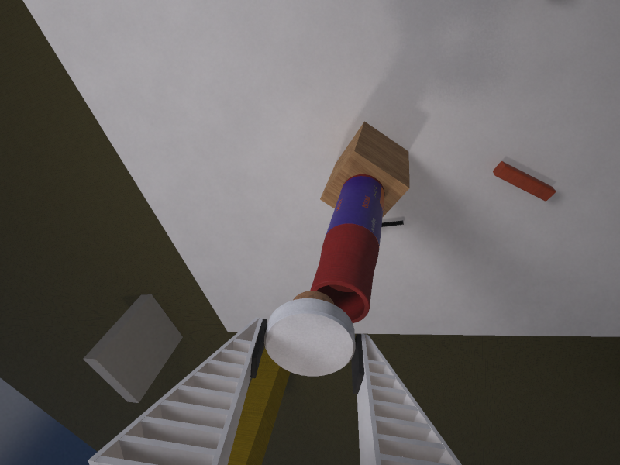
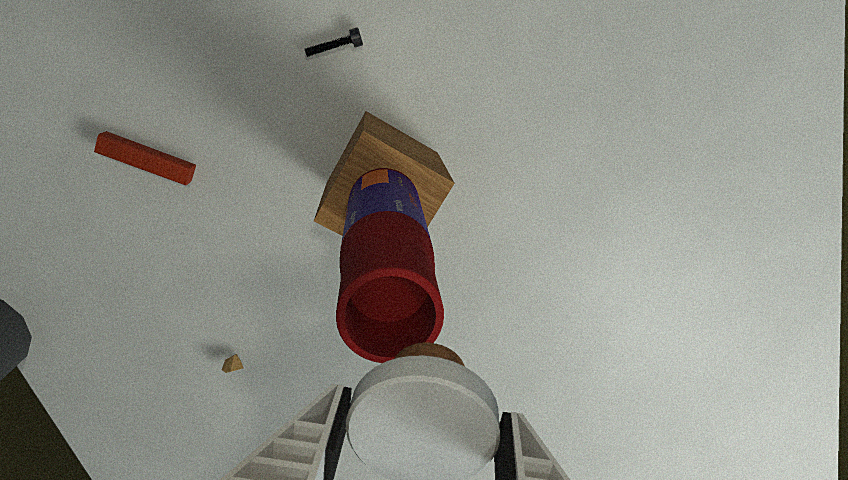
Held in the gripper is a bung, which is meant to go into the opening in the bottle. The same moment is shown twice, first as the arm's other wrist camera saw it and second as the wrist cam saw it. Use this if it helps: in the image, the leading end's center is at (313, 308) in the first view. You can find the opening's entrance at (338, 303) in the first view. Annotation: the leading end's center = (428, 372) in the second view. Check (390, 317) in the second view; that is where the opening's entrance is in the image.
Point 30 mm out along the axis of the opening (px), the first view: (328, 348)
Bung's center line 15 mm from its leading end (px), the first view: (310, 329)
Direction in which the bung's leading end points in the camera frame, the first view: [0.08, -0.47, 0.88]
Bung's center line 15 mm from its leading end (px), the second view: (424, 408)
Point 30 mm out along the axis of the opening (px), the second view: (393, 370)
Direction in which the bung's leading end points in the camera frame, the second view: [0.08, -0.47, 0.88]
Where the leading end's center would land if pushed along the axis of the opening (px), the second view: (424, 345)
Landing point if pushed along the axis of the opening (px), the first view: (319, 287)
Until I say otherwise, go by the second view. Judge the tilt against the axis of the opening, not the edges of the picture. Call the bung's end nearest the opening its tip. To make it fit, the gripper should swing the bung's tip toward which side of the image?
Left
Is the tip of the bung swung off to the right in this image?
Yes.
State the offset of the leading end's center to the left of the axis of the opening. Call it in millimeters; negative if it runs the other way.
-10.0
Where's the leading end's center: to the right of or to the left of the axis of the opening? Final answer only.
Right
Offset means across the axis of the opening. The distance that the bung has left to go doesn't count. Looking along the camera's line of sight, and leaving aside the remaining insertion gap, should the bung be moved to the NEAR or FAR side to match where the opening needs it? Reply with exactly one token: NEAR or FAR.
NEAR
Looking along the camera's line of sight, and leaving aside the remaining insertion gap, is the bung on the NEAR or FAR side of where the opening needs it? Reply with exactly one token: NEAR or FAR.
FAR
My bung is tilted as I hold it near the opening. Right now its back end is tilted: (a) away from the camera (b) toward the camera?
a
